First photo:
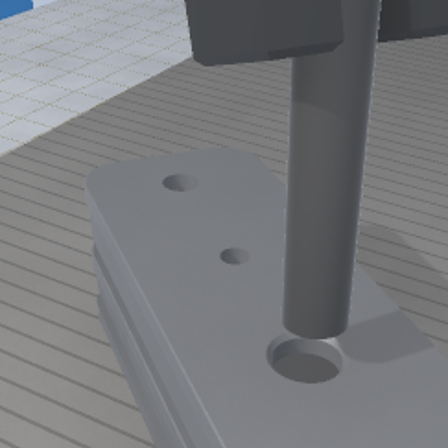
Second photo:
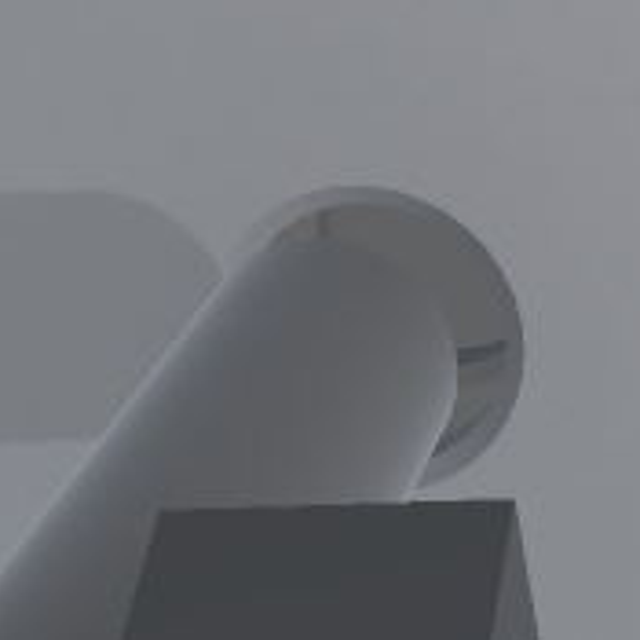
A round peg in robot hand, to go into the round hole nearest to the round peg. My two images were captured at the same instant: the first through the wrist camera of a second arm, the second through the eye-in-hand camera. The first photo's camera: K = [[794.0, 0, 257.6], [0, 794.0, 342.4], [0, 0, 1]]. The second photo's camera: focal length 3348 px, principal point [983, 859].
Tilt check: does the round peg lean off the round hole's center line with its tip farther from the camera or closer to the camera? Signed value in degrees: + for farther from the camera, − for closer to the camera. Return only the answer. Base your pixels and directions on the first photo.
-2
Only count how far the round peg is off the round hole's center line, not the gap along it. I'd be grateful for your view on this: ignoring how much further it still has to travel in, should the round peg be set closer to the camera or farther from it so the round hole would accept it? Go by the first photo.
farther
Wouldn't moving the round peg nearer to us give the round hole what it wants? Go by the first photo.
No
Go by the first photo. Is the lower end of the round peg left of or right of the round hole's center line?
Right
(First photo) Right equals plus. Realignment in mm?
-0.7 mm
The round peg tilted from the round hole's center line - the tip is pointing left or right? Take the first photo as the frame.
Right
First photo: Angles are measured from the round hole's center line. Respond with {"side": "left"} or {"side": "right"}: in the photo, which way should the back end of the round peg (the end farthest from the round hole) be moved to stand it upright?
{"side": "right"}
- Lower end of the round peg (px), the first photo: [315, 319]
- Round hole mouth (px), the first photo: [307, 355]
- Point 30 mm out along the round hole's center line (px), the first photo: [321, 212]
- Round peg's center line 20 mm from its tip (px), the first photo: [322, 217]
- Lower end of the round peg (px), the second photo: [328, 365]
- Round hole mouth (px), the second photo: [367, 342]
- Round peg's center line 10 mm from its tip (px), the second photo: [284, 434]
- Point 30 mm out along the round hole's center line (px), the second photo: [231, 526]
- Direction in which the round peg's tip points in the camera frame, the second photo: [0.01, -0.44, 0.90]
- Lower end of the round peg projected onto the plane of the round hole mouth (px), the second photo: [364, 317]
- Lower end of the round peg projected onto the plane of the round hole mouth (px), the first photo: [311, 359]
